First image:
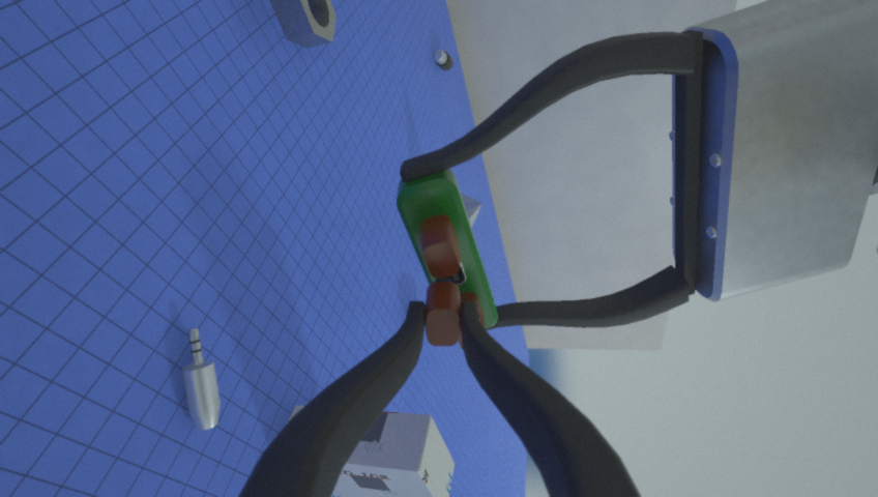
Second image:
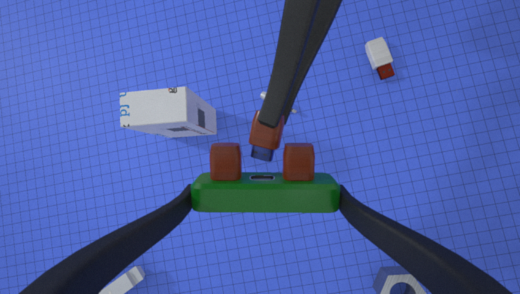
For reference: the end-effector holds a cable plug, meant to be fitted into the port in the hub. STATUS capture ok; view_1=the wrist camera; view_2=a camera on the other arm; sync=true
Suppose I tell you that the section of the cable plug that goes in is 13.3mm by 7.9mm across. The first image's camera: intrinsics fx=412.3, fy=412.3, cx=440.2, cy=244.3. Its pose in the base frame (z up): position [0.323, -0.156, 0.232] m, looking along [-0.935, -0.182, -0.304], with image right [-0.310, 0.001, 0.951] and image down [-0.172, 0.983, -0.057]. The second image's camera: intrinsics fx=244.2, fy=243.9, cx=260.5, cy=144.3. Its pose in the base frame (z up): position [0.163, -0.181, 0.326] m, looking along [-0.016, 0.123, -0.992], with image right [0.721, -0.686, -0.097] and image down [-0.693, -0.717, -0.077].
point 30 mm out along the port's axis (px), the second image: [262, 127]
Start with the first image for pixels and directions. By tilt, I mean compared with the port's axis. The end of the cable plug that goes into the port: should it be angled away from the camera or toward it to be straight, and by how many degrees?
Toward the camera, 10.8°
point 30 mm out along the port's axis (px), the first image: [459, 318]
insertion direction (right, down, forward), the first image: [-0.04, -0.54, 0.84]
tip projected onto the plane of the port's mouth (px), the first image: [441, 276]
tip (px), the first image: [443, 291]
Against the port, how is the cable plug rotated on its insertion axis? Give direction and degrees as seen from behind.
Clockwise 18.1°
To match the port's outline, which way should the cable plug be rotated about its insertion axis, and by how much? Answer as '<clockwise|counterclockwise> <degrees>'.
counterclockwise 18.1
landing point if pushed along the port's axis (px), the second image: [261, 174]
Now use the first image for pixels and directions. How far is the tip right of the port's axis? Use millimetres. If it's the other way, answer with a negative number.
-5
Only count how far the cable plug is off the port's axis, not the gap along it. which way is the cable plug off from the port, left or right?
left
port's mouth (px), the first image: [453, 272]
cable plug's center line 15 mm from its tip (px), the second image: [266, 134]
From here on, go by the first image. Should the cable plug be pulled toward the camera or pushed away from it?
pulled
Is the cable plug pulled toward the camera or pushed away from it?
pushed
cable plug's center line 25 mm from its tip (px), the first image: [442, 323]
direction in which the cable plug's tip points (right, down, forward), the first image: [0.01, -0.37, 0.93]
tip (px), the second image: [261, 158]
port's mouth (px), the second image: [262, 177]
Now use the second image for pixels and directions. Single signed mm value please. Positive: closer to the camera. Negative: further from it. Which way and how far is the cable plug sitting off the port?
-6
